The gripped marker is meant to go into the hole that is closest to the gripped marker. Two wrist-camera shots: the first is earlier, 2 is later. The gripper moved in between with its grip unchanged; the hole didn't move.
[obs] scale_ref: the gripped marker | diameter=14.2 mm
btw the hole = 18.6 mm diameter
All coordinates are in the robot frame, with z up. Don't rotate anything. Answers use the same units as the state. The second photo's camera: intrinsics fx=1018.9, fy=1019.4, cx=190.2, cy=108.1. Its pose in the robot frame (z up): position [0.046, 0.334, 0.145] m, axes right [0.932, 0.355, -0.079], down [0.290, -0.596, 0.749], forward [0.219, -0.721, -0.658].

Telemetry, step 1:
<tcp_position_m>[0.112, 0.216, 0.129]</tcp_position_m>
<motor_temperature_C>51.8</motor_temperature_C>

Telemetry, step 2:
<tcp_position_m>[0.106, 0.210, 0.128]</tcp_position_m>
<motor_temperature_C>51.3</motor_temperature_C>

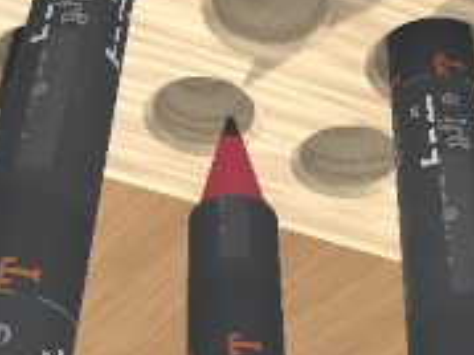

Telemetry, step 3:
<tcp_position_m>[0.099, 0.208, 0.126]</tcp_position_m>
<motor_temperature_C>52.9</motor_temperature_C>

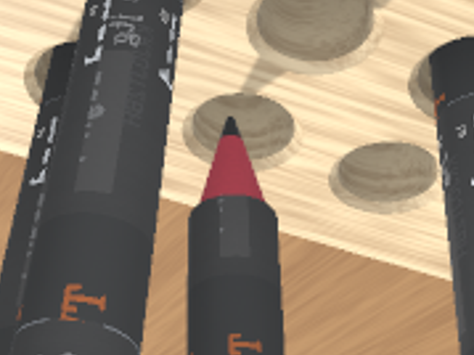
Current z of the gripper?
0.126 m

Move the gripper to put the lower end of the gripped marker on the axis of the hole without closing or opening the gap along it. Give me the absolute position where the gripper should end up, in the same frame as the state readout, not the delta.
[0.103, 0.203, 0.126]

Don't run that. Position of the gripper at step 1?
[0.112, 0.216, 0.129]
